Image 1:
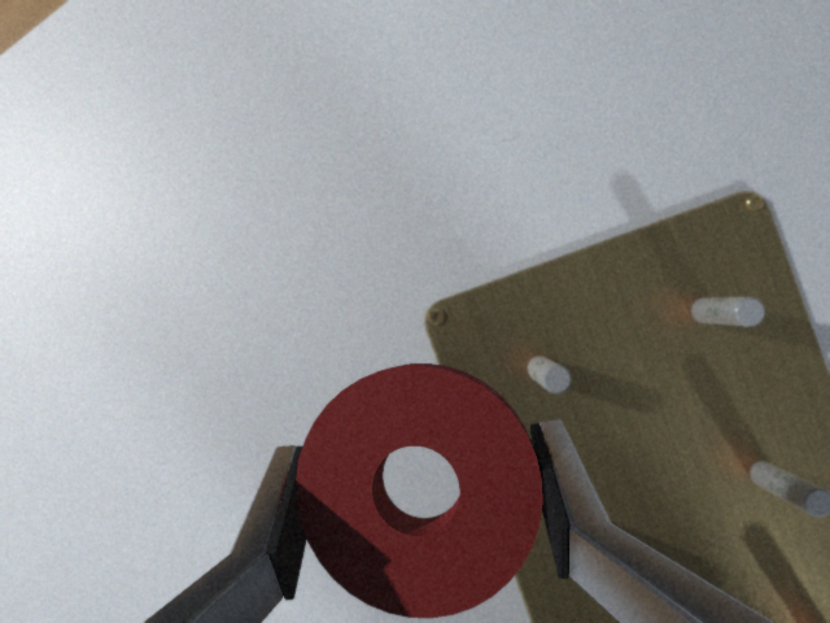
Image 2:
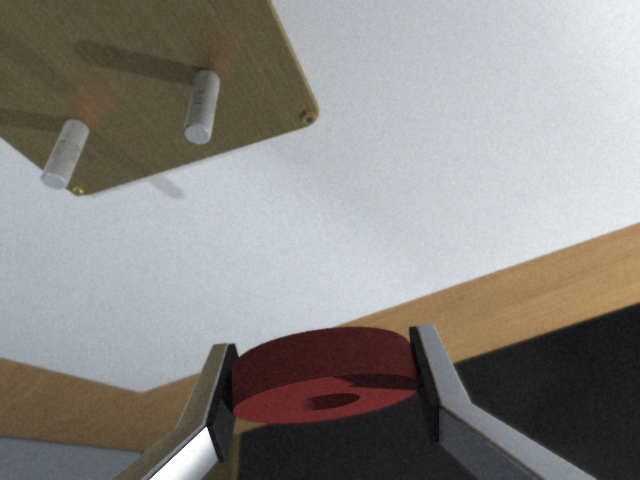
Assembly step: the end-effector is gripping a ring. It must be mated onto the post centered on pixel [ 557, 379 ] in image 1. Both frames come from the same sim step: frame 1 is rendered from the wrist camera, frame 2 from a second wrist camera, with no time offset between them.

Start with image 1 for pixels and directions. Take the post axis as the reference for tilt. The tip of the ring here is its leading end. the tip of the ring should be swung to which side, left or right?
left

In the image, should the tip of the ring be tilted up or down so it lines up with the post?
up

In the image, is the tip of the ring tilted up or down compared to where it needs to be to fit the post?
down

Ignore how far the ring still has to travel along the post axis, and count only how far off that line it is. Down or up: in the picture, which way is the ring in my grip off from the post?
down

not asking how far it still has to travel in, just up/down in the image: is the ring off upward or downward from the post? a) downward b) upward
a

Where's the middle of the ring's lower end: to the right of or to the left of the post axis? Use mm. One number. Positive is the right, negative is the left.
-40.7

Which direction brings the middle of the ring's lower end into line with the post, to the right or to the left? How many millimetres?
40.7 mm right
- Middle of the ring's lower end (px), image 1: [422, 476]
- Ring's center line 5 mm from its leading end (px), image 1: [418, 484]
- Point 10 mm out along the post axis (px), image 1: [564, 384]
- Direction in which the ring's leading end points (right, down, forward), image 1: [0.14, 0.04, 0.99]
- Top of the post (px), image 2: [196, 135]
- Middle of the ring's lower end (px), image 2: [321, 360]
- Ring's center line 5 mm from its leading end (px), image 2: [324, 382]
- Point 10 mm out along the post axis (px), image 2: [192, 155]
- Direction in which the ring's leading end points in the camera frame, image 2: [-0.13, -0.84, 0.53]
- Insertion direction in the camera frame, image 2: [-0.03, -0.81, 0.58]
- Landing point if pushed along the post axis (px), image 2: [313, 117]
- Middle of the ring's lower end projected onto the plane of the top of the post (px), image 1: [430, 398]

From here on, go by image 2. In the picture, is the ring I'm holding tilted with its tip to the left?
Yes

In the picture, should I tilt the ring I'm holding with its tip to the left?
No
